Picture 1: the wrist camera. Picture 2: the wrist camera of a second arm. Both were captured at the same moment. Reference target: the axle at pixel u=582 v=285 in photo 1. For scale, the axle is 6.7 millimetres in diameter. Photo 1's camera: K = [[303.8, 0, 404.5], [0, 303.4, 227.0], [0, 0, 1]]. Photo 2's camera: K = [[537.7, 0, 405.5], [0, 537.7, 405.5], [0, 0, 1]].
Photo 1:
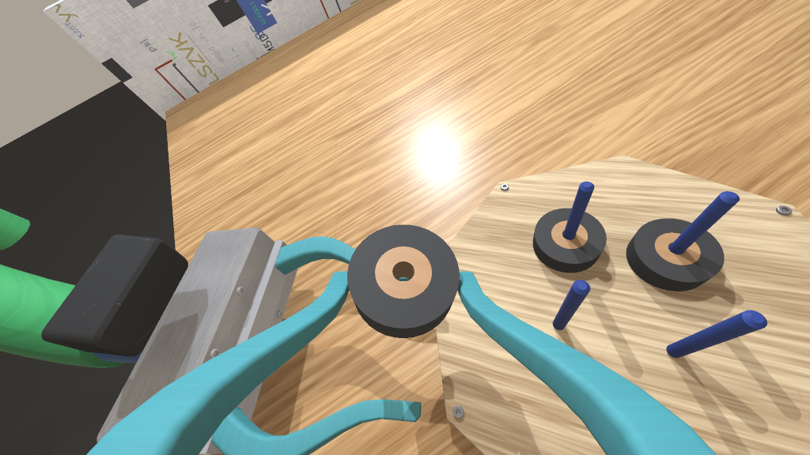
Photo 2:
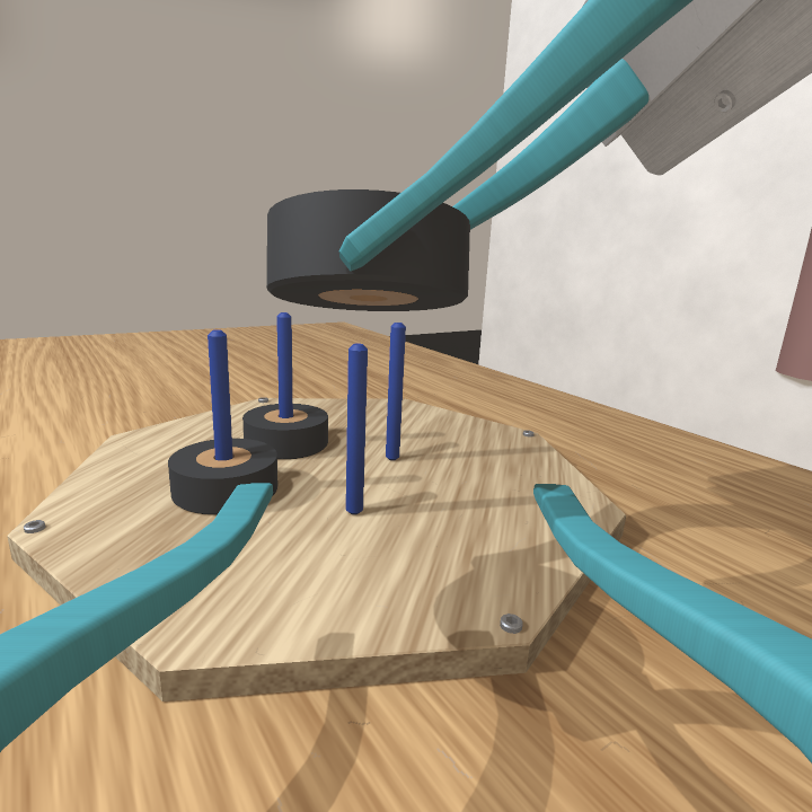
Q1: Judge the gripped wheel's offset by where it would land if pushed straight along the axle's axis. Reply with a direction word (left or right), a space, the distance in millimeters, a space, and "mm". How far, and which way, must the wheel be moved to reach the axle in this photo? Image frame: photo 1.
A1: right 71.2 mm

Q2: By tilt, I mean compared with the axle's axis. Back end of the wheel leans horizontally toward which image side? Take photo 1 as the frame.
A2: Right

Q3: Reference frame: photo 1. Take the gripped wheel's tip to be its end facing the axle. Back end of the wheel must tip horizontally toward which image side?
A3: Left

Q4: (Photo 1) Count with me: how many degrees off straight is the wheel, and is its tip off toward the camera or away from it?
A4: 1.8 degrees, toward the camera.

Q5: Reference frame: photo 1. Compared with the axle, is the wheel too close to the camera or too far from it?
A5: Too close
